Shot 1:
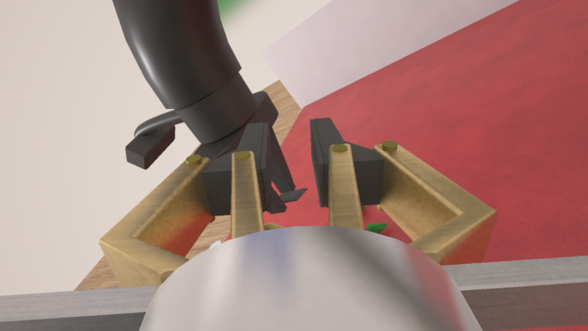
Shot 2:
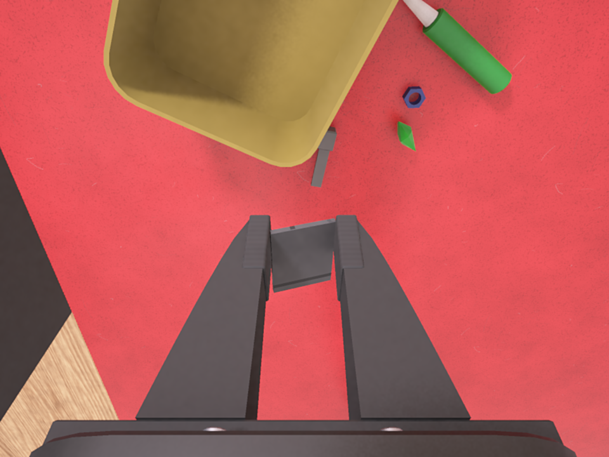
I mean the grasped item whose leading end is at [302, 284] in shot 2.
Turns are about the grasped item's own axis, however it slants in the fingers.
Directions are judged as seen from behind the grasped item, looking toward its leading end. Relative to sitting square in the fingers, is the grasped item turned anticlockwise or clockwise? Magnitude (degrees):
17° anticlockwise
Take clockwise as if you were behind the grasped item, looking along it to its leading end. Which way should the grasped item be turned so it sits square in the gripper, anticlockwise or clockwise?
Clockwise
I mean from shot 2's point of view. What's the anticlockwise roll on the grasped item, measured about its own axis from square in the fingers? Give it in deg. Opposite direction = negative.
17
